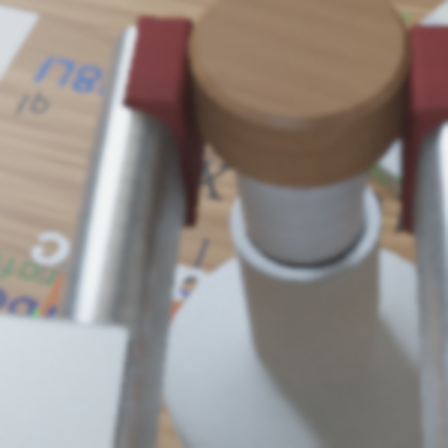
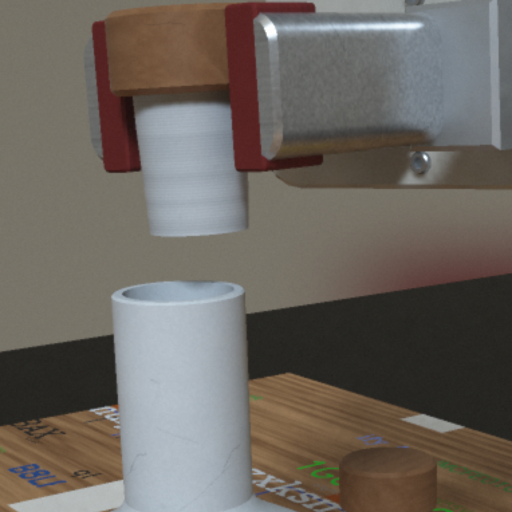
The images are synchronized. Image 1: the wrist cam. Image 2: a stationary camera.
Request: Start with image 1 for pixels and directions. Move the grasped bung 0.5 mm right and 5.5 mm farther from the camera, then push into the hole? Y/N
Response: No. Swing the grasped bung's top 2.0 degrees left, pivoting on its leading end. Then make that move, and push it straight in.
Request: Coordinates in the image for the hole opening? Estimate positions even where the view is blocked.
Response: (306, 218)
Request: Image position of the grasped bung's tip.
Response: (302, 212)
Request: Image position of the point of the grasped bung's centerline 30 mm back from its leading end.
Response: (300, 71)
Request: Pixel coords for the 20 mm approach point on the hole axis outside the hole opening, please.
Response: (300, 136)
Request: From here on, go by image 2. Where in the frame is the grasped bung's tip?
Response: (199, 230)
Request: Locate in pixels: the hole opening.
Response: (178, 291)
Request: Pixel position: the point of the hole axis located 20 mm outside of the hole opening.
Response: (171, 169)
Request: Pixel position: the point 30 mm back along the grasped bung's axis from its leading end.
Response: (186, 46)
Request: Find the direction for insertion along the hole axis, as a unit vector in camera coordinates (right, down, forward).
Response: [0.03, 0.97, 0.25]
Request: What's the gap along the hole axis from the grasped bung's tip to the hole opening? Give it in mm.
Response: 9.5 mm
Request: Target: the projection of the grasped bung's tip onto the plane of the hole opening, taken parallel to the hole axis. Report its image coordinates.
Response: (202, 286)
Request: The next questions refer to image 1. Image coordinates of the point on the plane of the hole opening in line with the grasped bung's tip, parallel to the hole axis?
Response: (304, 248)
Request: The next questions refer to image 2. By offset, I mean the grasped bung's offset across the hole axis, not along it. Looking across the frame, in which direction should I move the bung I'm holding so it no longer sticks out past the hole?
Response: To the left.
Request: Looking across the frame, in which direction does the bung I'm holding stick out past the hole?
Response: To the right.
